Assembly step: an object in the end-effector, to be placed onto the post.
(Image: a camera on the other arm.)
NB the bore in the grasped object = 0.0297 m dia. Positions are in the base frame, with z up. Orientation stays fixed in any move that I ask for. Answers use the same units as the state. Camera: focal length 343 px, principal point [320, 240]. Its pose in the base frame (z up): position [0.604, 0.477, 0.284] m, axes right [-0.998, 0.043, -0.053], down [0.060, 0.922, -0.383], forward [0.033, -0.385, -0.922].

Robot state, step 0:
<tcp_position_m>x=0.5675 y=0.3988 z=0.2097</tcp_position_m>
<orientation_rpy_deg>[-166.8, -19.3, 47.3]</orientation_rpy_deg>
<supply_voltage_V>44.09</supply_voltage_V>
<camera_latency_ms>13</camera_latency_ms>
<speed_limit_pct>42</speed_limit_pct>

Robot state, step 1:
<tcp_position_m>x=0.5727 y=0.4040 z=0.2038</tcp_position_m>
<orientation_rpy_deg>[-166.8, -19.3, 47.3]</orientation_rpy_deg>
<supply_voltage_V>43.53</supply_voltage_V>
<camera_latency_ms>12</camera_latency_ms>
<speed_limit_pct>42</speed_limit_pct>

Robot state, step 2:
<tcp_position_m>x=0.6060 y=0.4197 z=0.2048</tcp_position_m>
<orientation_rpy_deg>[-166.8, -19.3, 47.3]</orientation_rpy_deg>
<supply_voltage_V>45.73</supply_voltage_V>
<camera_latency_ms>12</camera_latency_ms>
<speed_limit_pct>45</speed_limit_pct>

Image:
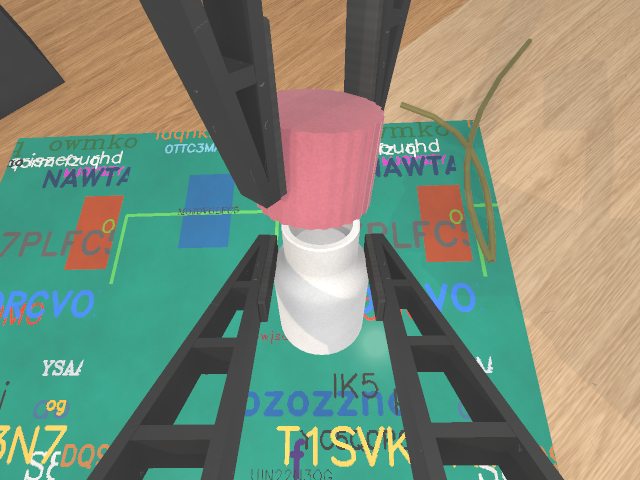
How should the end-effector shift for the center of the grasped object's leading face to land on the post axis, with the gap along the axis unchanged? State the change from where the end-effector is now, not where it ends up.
x=-0.0023 y=-0.0068 z=-0.0030
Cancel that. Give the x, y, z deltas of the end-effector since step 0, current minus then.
x=0.0385 y=0.0209 z=-0.0049
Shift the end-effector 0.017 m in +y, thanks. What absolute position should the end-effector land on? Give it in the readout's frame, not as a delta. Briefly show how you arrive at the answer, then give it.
Now at x=0.6060 y=0.4197 z=0.2048
Move by x=0.0000 y=0.0170 z=0.0000
x: 0.6060 + 0.0000 = 0.6060
y: 0.4197 + 0.0170 = 0.4367
z: 0.2048 + 0.0000 = 0.2048
=> x=0.6060 y=0.4367 z=0.2048
